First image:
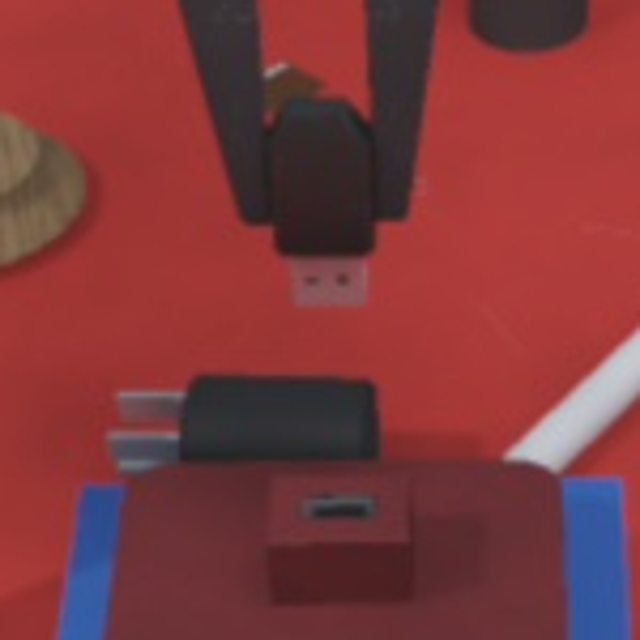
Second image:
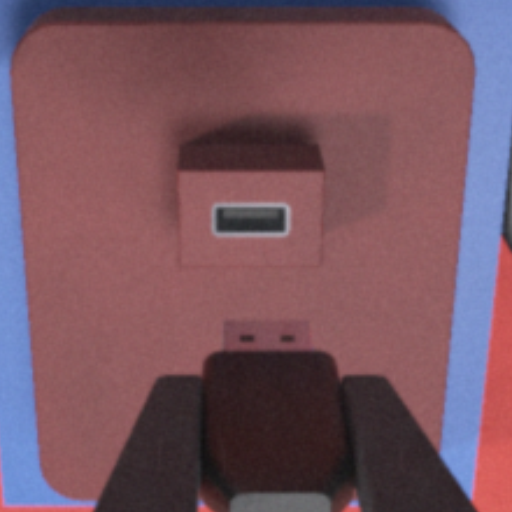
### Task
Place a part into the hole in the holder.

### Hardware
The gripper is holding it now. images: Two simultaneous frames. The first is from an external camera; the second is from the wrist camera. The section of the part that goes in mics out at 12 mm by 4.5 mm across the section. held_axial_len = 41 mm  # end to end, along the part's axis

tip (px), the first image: (329, 297)
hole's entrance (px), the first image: (339, 507)
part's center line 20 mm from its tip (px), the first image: (323, 205)
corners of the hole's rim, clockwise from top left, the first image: (305, 498), (373, 497), (373, 515), (304, 516)
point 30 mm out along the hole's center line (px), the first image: (330, 377)
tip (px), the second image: (265, 333)
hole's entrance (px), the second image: (250, 219)
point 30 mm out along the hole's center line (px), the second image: (255, 287)
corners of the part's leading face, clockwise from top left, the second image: (221, 319), (309, 318), (308, 347), (221, 347)
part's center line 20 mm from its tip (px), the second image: (271, 410)
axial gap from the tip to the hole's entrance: 47 mm
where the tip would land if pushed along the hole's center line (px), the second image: (255, 216)
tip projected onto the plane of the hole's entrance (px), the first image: (343, 504)

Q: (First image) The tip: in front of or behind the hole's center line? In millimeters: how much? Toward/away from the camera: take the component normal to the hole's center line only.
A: 0 mm

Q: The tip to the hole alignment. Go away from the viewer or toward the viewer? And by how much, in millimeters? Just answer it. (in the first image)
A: 0 mm

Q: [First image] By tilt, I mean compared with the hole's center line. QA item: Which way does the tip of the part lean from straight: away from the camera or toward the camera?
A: The tip leans 3° away from the camera.

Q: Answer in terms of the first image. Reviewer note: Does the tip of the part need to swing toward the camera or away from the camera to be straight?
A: The tip needs to swing 3° toward the camera.

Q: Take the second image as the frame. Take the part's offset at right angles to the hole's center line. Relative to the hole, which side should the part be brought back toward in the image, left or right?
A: Left
